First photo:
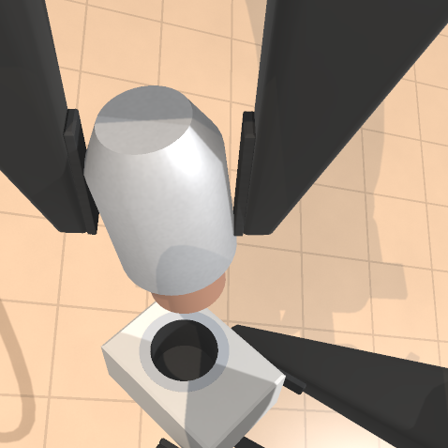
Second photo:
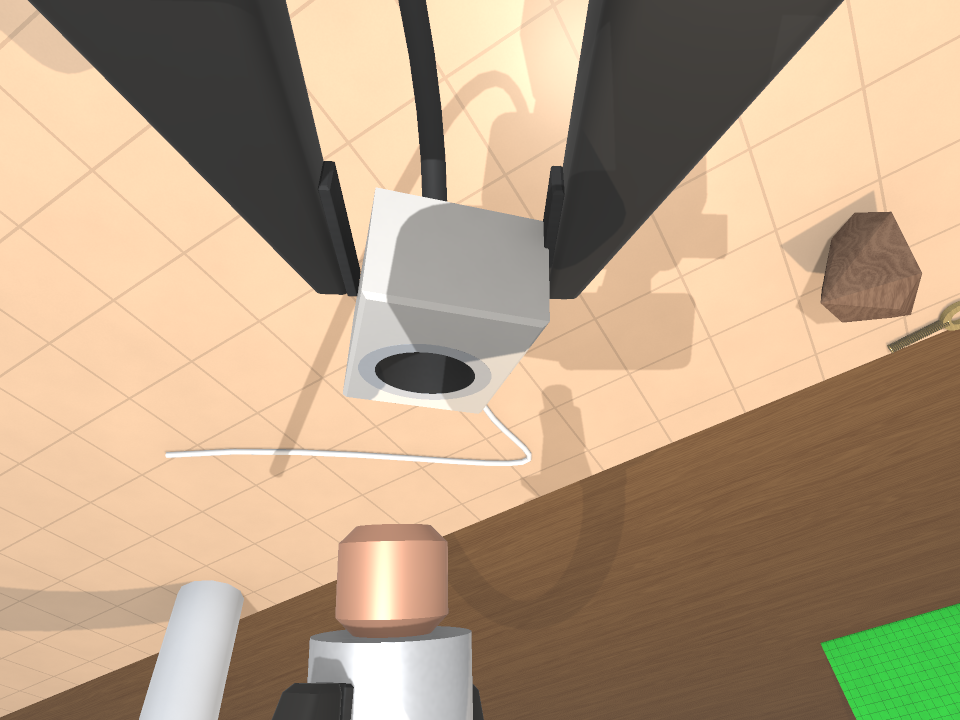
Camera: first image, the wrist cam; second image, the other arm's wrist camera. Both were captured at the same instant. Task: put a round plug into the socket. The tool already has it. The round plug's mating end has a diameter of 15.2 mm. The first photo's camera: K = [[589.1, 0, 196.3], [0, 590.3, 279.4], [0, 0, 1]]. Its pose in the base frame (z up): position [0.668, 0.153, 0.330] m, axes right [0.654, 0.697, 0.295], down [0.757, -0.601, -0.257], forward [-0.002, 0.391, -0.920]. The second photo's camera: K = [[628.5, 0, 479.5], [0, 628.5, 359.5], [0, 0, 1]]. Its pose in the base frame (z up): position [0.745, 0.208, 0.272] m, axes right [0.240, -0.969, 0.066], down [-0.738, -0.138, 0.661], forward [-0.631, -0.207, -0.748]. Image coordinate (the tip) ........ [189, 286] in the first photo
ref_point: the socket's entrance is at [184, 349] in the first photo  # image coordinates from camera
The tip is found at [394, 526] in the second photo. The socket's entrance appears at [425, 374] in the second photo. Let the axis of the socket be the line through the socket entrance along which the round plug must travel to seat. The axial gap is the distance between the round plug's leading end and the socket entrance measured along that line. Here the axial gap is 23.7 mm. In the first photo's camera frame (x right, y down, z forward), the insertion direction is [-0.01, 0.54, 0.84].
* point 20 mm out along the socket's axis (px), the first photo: [183, 306]
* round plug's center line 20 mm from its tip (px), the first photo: [172, 224]
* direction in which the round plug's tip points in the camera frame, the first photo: [0.14, 0.55, 0.83]
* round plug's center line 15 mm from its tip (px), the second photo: [391, 641]
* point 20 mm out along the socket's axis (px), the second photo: [415, 500]
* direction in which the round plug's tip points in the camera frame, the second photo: [-0.02, -0.95, 0.31]
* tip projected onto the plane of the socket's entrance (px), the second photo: [408, 374]
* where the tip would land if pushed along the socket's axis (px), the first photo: [189, 339]
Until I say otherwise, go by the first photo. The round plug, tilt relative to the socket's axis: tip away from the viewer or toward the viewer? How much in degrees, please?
1° toward
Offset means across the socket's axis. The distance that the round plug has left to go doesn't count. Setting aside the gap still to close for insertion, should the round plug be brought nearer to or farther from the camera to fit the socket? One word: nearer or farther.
nearer
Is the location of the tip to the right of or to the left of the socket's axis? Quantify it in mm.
1.2 mm right
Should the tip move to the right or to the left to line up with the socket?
left
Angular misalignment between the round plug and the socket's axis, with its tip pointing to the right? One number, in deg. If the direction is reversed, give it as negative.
+8
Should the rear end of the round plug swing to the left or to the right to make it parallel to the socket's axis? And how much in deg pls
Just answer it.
8° right
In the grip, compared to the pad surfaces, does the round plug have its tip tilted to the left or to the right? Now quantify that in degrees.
8° right
